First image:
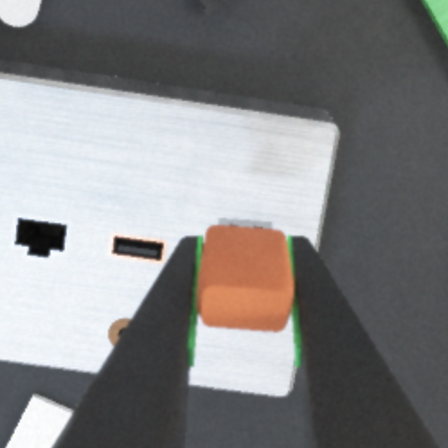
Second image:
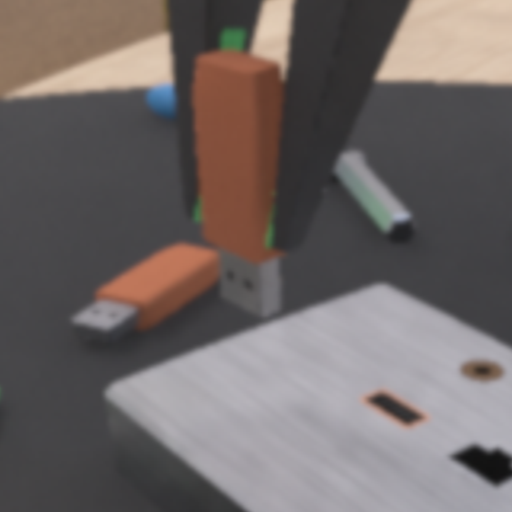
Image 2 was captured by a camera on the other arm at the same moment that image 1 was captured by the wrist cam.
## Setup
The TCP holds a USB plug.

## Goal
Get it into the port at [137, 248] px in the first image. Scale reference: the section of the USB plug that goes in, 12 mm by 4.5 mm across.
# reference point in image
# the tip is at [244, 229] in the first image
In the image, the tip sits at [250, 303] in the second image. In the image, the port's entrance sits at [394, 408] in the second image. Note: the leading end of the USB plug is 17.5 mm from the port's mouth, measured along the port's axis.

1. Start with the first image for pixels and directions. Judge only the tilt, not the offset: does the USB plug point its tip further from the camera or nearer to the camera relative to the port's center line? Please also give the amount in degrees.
2° further
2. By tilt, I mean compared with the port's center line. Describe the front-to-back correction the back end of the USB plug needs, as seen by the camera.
Leaning away from the camera
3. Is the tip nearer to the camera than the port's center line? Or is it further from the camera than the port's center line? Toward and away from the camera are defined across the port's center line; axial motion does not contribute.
nearer
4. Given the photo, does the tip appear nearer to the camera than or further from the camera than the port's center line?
nearer
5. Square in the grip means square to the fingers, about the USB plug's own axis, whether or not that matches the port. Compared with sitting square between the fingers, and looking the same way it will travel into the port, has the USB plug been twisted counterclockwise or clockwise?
clockwise
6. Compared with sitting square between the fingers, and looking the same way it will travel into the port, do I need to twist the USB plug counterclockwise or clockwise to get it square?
counterclockwise
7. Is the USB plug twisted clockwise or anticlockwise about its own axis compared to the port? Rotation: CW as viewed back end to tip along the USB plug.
anticlockwise
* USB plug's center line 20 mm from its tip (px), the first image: [244, 258]
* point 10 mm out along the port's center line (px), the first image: [133, 263]
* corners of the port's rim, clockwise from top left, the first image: [113, 235], [164, 242], [161, 261], [111, 254]
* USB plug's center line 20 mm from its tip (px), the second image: [244, 203]
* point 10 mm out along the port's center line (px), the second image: [396, 361]
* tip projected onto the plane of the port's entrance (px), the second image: [254, 384]
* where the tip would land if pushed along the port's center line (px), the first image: [242, 204]
